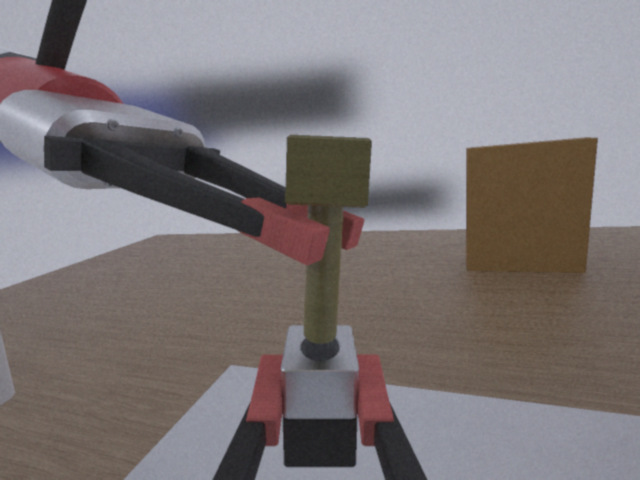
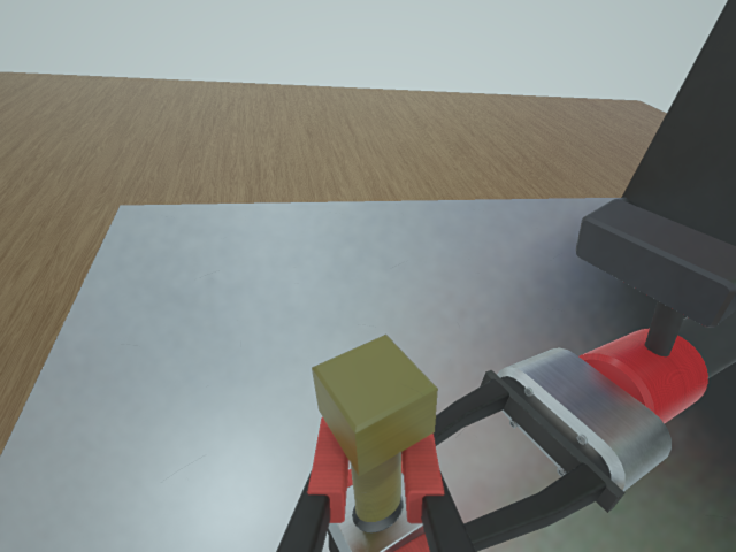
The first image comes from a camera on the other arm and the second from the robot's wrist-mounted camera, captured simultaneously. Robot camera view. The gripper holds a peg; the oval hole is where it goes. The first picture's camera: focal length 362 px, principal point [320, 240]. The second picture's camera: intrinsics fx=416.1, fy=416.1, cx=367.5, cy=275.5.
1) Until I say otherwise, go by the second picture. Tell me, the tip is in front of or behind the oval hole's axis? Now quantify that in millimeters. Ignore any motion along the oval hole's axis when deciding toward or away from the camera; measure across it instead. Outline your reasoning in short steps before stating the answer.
The second picture: tip at [378, 502], oval hole at [378, 508]
The first picture: tip at [319, 332], oval hole at [319, 345]
Let g be the gap along the axis, d the offset away from the second picture's camera, and s the offset to the right in the second picture
s ≈ -0.1 mm
In the second picture it looks 2.3 mm out along the axis: 0.44 g + 0.9 d = 2.3
In the first picture it looks 4.7 mm out along the axis: 0.87 g - 0.3 d - 0.39 s = 4.7
Solving: g = 5.3 mm, d = -0.1 mm
Answer: In front, 0.1 mm
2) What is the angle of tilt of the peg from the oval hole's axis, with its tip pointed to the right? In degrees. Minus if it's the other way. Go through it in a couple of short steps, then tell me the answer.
Tip at [378, 502]
50 mm back along its center line: [374, 420]
If it were straight, that would be at [386, 421]
The difference has a component of 11.8 px to the left
At about 3.18 px/mm, that's 11.8 / 3.18 = 3.7 mm
Its tail end leans asin(3.7 / 50) = 4° that way, so its tip points to the right
Answer: 4
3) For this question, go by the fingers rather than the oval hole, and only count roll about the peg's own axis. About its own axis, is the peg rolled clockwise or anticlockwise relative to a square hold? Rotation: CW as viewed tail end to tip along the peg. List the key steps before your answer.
Across its tip, its midline runs from [357, 515] to [398, 489]
Square in the fingers, that would run from [354, 502] to [403, 501]
So it's rolled about 32° anticlockwise
Answer: Anticlockwise
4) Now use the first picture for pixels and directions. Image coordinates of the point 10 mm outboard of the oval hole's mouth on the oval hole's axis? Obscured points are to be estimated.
[319, 321]
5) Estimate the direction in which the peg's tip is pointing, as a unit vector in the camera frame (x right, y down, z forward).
[-0.04, 0.98, 0.17]
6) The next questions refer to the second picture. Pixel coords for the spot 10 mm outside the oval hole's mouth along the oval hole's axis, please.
[379, 495]
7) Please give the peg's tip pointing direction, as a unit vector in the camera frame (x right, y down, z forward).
[0.04, 0.82, 0.57]
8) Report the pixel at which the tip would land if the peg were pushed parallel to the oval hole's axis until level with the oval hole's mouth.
[377, 509]
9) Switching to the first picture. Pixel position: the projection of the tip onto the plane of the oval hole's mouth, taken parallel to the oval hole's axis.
[319, 344]
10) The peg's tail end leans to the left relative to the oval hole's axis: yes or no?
No
